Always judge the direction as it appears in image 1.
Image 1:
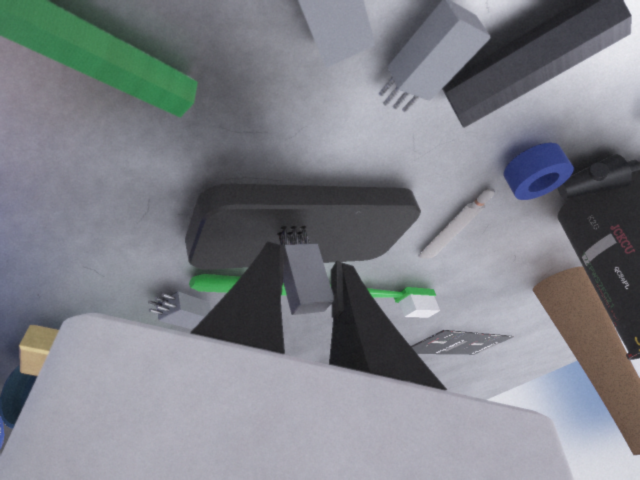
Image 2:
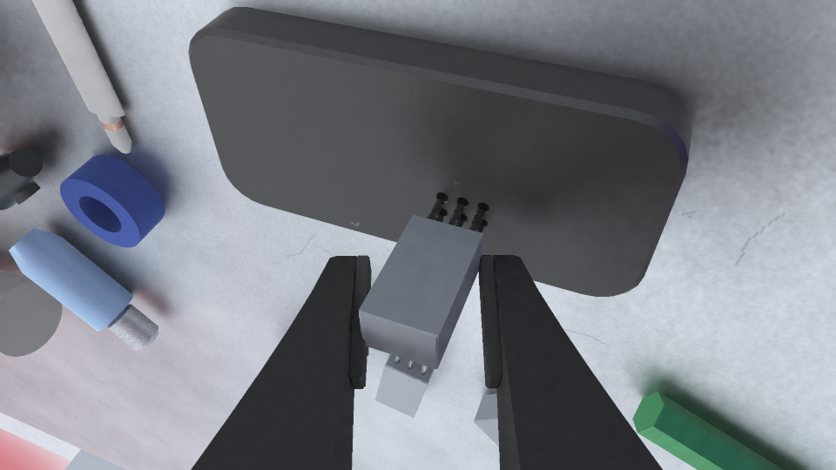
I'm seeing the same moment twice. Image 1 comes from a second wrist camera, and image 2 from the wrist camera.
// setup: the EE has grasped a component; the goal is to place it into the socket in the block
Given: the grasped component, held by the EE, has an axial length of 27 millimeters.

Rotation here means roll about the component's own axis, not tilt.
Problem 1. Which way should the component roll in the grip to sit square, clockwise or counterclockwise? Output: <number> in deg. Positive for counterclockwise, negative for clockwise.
0
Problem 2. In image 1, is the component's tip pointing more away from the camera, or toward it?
Away
